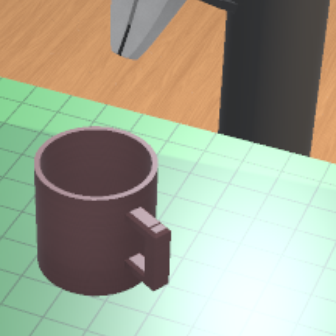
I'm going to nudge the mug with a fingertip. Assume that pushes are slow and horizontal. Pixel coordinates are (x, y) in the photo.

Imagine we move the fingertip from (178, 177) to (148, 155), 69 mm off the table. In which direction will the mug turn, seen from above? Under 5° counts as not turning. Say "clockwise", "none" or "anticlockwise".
anticlockwise
